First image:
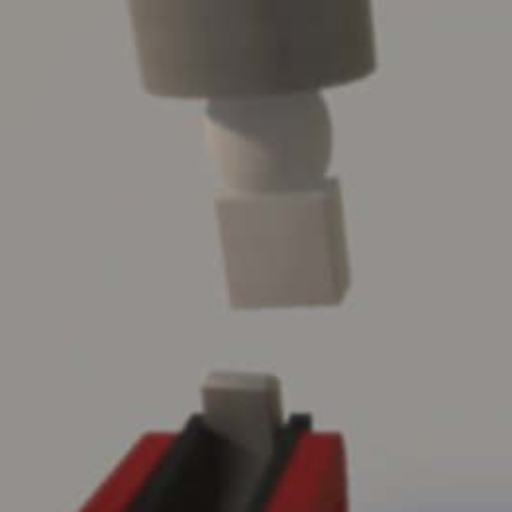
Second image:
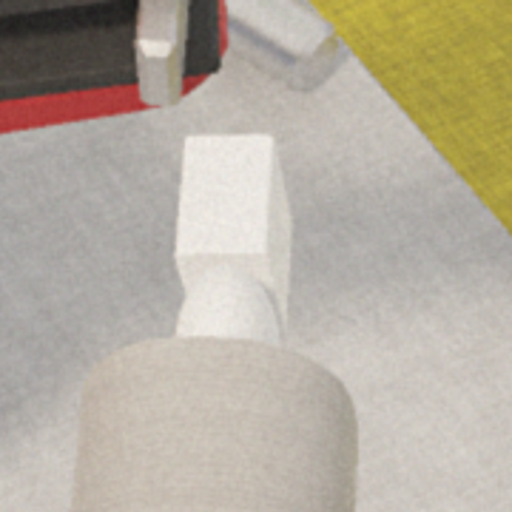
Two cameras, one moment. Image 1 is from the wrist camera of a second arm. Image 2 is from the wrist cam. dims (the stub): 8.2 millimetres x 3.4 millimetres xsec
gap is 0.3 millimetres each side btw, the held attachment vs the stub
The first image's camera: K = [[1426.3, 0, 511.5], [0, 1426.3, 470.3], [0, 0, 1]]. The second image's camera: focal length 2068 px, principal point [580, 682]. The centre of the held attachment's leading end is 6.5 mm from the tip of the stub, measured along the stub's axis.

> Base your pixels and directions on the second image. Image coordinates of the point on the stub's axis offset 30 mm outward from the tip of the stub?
[130, 394]
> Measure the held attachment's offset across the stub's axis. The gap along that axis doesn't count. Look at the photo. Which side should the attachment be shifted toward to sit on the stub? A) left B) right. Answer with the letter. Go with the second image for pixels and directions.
A
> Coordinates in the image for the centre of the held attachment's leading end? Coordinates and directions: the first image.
[291, 297]
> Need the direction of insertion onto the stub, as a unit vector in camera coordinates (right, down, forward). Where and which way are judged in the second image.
[0.00, -0.93, 0.37]
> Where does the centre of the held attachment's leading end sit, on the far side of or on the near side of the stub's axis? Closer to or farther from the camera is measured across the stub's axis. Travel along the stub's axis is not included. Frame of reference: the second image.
far side
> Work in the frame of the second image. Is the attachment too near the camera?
No
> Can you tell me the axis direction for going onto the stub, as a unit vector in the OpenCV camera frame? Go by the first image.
[0.02, 0.89, 0.45]
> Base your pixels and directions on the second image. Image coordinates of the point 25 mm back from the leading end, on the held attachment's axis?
[222, 434]
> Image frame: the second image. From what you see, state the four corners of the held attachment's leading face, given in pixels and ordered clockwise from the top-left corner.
[184, 133], [273, 132], [293, 223], [209, 224]
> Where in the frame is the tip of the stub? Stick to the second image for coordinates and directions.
[157, 81]
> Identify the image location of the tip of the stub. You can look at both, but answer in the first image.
[238, 375]
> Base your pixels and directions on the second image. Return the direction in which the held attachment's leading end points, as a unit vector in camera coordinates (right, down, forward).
[-0.01, -0.91, 0.41]
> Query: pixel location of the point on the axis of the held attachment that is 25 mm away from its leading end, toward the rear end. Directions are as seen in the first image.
[259, 60]
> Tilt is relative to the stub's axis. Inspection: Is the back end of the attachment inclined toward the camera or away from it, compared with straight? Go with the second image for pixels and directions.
The back end is inclined 2° toward the camera.
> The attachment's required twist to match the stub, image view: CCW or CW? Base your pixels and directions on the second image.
CW
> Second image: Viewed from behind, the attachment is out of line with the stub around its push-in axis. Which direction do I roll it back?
Clockwise
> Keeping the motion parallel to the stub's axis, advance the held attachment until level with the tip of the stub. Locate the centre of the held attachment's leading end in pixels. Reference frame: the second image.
[244, 117]
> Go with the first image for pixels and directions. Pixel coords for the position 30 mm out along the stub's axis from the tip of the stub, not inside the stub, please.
[206, 89]
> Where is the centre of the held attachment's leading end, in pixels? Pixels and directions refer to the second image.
[240, 179]
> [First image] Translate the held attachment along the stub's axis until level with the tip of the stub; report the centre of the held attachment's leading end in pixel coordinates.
[296, 352]
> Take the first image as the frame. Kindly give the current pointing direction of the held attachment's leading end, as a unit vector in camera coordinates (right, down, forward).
[0.06, 0.90, 0.44]
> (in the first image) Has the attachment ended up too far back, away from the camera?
Yes
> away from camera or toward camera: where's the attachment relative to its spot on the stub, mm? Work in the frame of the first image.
away from camera, 5.1 mm
